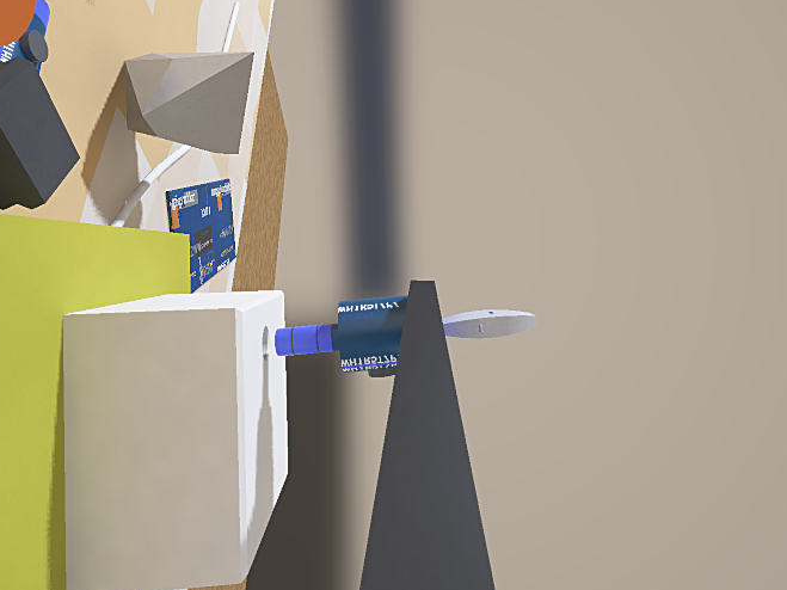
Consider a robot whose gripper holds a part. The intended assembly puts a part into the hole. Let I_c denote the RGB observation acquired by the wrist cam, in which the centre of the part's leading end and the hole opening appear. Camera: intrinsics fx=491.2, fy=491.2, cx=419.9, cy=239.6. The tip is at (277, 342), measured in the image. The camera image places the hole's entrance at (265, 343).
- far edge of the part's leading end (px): (281, 342)
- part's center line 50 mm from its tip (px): (462, 325)
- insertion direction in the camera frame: [-1.00, 0.03, -0.10]
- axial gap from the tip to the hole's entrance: 3.1 mm
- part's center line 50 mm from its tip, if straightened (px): (462, 333)
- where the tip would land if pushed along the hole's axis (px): (265, 342)

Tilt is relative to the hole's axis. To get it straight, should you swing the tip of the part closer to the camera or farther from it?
closer

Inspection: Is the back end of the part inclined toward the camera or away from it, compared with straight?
The back end is inclined 2° toward the camera.

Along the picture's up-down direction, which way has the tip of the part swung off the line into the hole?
Downward

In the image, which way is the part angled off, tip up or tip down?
Tip down
